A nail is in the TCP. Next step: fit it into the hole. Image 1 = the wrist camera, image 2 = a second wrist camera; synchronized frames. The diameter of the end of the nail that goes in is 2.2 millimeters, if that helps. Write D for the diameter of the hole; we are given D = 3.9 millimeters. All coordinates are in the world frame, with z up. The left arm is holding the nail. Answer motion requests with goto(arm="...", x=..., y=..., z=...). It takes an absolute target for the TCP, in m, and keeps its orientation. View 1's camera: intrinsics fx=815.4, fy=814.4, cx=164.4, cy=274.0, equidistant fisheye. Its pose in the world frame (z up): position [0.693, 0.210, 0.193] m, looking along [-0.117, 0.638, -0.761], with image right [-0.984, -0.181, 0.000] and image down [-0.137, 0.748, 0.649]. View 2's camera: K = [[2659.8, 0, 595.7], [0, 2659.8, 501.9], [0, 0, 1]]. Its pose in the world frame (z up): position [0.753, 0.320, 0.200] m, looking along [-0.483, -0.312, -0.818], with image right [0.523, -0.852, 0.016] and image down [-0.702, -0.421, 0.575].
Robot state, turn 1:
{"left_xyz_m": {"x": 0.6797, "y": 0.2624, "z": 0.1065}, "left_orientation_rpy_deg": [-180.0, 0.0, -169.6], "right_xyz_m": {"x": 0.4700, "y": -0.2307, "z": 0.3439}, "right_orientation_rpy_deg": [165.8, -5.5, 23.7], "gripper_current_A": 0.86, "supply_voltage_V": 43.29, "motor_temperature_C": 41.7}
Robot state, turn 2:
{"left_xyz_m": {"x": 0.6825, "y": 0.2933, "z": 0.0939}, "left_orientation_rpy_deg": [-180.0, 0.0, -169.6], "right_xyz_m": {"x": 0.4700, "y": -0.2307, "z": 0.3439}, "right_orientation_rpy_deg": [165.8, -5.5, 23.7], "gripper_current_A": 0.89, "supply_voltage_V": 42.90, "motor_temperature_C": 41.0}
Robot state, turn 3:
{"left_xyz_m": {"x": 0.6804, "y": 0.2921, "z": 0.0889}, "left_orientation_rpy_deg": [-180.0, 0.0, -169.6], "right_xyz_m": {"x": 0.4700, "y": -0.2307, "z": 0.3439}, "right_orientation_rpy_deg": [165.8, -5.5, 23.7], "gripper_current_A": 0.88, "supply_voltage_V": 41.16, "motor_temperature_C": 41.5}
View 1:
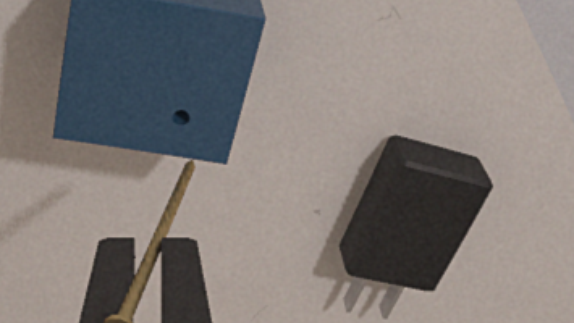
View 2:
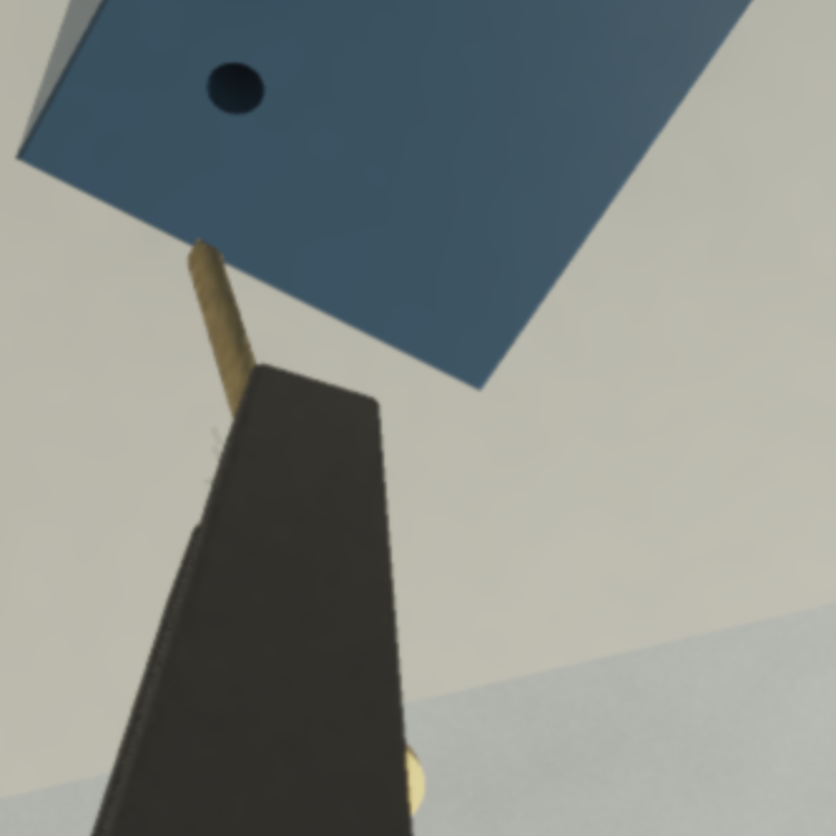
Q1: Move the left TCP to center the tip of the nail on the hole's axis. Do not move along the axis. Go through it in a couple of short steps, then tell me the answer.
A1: Now at {"x": 0.6804, "y": 0.2921, "z": 0.0889}
Move by {"x": 0.0020, "y": 0.0003, "z": 0.0000}
x: 0.6804 + 0.0020 = 0.6824
y: 0.2921 + 0.0003 = 0.2924
z: 0.0889 + 0.0000 = 0.0889
So: goto(arm="left", x=0.6824, y=0.2924, z=0.0889)
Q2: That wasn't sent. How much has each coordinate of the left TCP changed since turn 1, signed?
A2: {"x": 0.0007, "y": 0.0297, "z": -0.0176}
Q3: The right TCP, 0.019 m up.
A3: goto(arm="right", x=0.4700, y=-0.2307, z=0.3629)
